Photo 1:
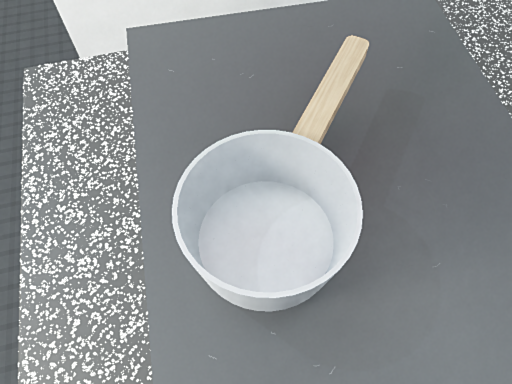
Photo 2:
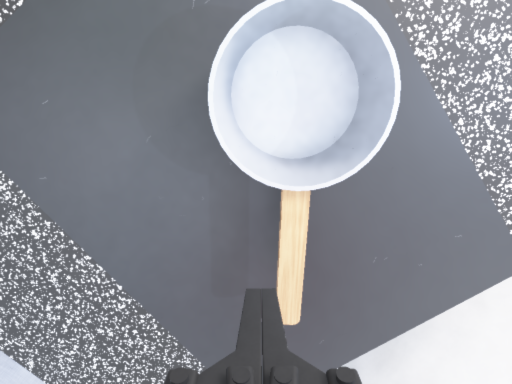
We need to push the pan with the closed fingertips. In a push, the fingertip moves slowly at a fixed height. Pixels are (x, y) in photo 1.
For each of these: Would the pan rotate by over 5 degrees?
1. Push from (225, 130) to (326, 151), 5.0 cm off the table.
Yes.
